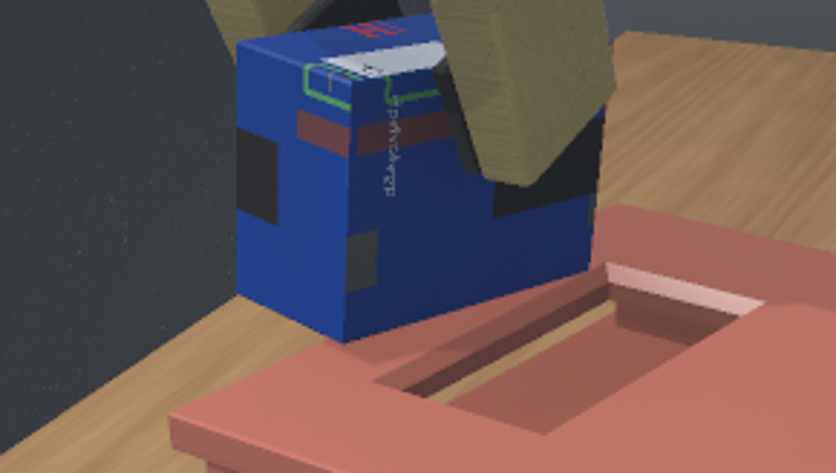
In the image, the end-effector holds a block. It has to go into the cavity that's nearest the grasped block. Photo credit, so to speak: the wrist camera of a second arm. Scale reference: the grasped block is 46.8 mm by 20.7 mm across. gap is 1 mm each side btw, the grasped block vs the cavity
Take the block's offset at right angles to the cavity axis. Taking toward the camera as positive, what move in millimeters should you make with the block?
13.7 mm
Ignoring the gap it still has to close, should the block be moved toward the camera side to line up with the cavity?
Yes
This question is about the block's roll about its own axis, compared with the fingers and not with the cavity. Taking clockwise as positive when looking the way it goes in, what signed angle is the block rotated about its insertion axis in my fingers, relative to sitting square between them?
7°
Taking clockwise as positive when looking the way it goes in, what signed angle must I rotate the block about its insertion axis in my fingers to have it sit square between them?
-7°
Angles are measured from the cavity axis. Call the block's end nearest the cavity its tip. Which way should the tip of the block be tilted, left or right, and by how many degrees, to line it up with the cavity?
Right, 5 degrees
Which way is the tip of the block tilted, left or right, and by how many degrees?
Left, 5 degrees
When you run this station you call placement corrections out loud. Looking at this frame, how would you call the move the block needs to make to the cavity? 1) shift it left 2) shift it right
2
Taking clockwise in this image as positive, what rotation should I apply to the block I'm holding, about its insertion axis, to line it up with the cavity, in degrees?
-7°
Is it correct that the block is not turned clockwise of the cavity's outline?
No
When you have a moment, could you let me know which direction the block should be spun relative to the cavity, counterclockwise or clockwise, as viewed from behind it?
Counterclockwise
